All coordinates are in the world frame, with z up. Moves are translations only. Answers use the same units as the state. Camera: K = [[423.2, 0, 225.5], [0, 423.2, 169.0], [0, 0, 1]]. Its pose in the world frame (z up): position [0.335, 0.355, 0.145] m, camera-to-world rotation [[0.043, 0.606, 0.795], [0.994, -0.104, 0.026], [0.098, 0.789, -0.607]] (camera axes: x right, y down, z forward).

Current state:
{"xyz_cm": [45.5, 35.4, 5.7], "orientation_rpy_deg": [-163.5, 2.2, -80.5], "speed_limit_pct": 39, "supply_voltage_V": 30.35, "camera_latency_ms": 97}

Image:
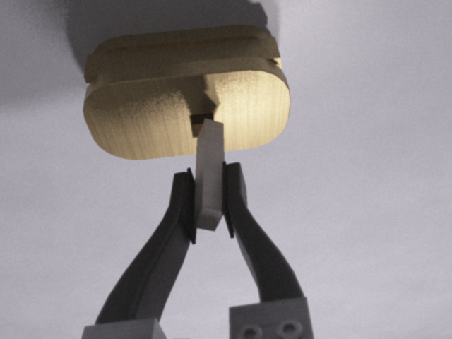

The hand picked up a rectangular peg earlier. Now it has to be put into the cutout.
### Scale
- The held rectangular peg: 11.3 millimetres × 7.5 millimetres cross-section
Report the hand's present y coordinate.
35.4

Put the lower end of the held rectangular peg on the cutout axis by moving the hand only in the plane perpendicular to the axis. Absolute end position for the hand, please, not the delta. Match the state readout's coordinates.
[45.8, 35.1, 5.7]
